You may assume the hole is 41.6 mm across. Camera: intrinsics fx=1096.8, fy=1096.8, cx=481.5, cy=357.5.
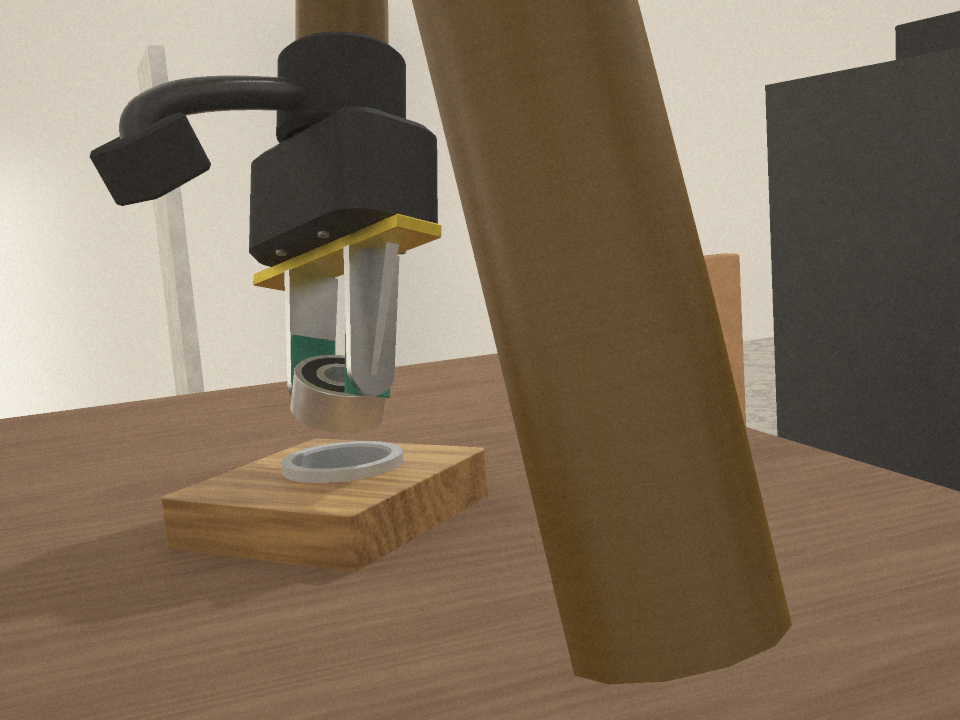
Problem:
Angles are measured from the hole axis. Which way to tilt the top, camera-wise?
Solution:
Away from the camera.
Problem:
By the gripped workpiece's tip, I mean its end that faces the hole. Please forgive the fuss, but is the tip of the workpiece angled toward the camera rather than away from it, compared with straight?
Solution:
No
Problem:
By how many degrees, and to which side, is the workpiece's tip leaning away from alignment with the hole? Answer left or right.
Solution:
11.0 degrees, left
